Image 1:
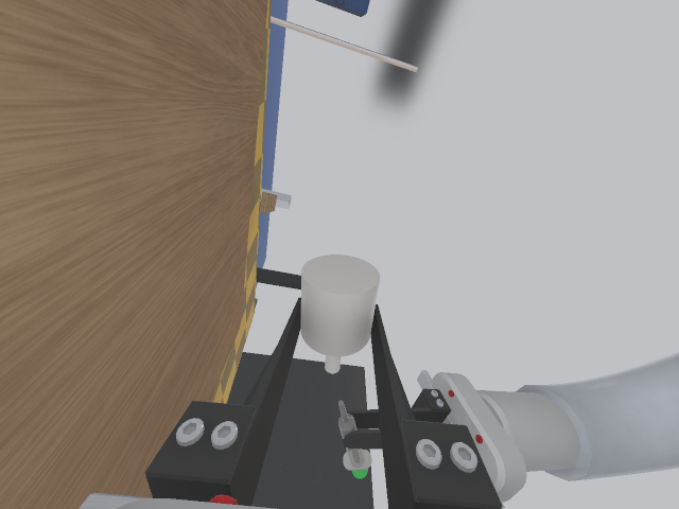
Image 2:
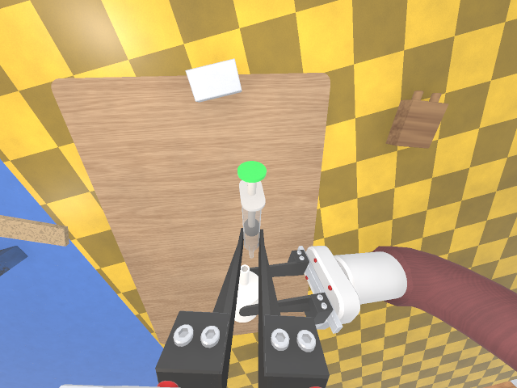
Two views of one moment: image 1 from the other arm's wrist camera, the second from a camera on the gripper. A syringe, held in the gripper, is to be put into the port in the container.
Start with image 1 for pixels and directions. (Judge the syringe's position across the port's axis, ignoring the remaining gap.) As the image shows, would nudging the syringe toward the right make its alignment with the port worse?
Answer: Yes
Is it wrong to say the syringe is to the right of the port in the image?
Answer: No
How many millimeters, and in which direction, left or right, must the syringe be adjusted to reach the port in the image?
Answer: 7.4 mm, left
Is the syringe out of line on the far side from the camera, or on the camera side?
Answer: On the camera side, 3.7 mm.
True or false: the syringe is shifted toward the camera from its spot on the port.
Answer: True
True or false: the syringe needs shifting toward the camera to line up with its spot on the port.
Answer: False
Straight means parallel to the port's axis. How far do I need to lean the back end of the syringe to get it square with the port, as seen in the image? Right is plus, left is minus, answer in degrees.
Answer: -13°
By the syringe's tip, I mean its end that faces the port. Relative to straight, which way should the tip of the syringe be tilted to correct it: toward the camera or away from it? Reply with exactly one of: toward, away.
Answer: away
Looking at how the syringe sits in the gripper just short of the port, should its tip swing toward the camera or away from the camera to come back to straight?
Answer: Its tip should swing 5° away from the camera.
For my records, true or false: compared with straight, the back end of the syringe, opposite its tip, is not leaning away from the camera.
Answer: False
